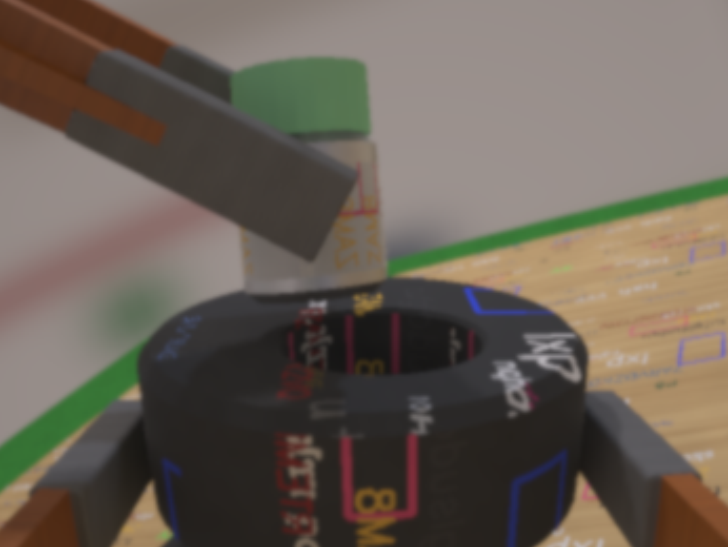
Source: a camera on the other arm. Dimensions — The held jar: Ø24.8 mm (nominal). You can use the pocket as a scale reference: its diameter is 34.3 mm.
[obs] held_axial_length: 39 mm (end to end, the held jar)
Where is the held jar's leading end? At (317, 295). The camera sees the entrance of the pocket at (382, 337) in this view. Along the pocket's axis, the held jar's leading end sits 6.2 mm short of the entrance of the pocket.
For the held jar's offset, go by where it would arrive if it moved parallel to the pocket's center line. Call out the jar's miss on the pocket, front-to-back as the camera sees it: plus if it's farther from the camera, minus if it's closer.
+5 mm

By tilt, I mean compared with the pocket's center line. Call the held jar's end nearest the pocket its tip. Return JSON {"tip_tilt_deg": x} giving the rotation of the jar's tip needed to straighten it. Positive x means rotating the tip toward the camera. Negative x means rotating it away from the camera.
{"tip_tilt_deg": -10}

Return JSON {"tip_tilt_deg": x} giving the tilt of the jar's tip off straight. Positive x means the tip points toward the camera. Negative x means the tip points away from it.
{"tip_tilt_deg": 10}
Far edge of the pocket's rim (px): (378, 308)
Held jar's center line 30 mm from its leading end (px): (302, 123)
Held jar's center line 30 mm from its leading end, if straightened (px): (313, 121)
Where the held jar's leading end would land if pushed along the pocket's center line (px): (318, 329)
